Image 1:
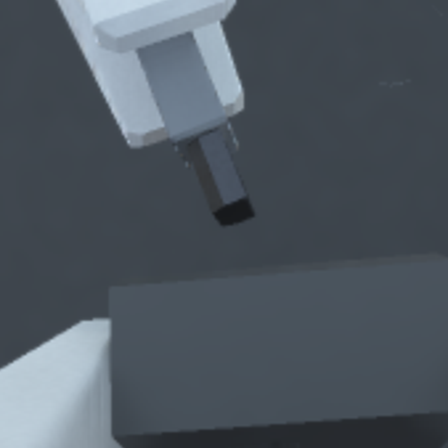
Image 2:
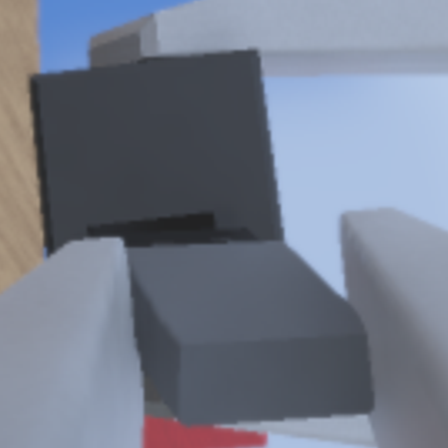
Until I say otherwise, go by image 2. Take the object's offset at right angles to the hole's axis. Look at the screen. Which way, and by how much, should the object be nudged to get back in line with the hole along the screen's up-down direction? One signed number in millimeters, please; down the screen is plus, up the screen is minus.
-0.7 mm

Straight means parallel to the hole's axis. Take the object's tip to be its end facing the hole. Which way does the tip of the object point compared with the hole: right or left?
Left

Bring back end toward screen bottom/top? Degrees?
Toward screen top, 15°

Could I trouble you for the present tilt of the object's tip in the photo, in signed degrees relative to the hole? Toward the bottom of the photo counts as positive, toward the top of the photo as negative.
-15°

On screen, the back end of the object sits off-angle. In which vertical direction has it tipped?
Down

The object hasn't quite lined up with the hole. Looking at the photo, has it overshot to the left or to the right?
It has overshot to the right.

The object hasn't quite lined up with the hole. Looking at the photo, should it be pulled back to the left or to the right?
It should be pulled back to the left.

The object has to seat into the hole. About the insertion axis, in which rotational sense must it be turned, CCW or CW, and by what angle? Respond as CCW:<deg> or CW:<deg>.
CCW:6

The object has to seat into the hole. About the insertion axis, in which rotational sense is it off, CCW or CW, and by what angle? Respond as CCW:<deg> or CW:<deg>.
CW:6

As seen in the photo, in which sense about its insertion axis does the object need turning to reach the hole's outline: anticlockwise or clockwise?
anticlockwise
